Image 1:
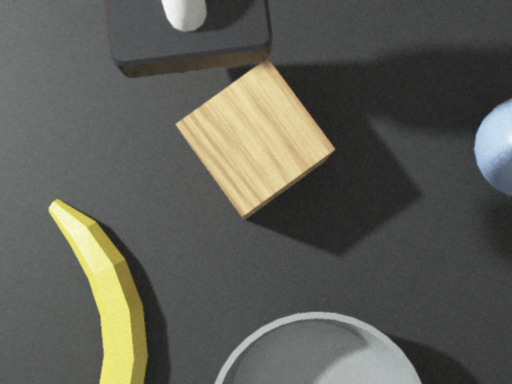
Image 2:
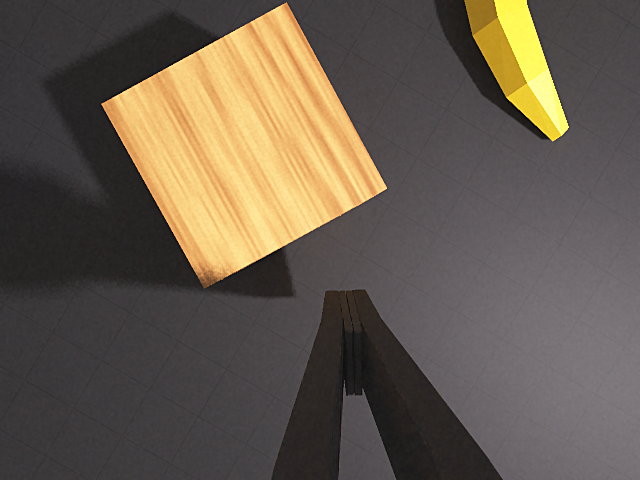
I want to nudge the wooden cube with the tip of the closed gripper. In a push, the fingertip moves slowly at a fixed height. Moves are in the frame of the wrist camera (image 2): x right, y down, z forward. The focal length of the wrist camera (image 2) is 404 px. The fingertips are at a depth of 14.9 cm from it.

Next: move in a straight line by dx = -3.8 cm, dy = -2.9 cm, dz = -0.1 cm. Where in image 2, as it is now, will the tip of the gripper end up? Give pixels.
(241, 238)

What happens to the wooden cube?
It slides, and turns clockwise by about 25° (seen from above).
